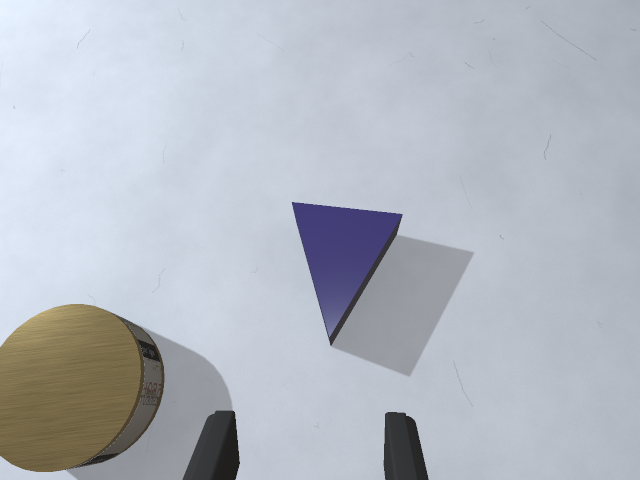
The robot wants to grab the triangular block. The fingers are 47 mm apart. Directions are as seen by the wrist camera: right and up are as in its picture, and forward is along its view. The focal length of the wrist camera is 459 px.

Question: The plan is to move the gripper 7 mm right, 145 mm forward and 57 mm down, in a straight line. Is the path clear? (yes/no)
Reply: no
